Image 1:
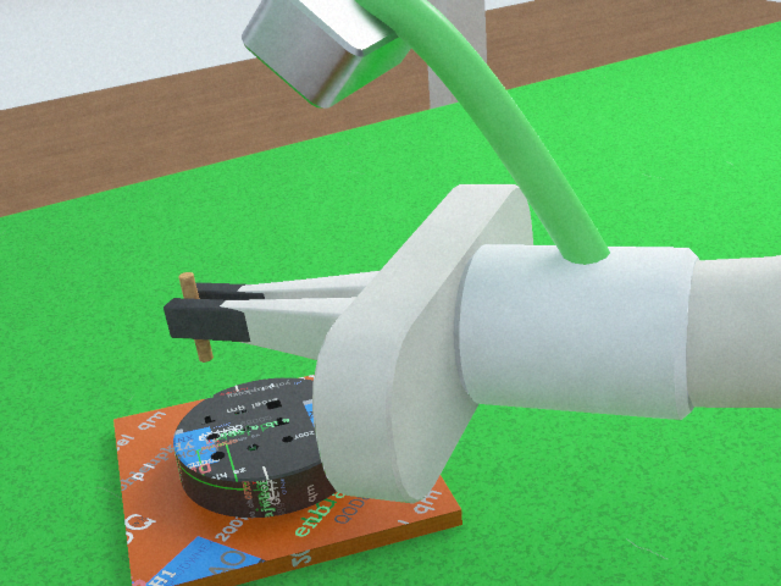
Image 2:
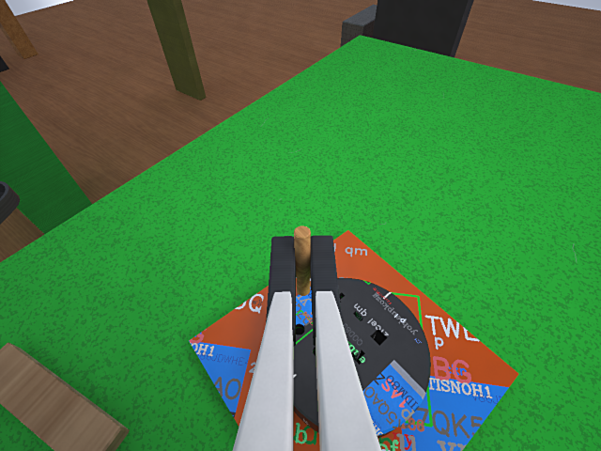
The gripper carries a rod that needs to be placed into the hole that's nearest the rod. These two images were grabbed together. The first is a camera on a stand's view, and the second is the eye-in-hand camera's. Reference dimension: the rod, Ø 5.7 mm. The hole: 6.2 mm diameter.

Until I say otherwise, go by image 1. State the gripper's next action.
Tilt the rod's top 3° right and 2° towards the camera, pivoting on its tip. Shift the rod 3 mm left and 1 mm towards the camera. Then slide it straight in.
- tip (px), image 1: (206, 359)
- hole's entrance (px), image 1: (217, 455)
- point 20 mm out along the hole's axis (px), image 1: (210, 415)
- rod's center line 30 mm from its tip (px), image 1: (189, 291)
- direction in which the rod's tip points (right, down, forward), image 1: [0.14, 0.90, 0.41]
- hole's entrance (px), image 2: (299, 329)
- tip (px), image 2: (303, 290)
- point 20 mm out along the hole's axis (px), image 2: (298, 313)
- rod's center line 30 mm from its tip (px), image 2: (302, 244)
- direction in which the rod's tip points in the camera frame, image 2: [0.02, 0.69, 0.72]
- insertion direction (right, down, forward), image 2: [0.02, 0.64, 0.77]
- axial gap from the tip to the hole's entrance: 45 mm
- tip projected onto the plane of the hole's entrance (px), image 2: (304, 331)
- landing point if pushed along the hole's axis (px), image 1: (223, 452)
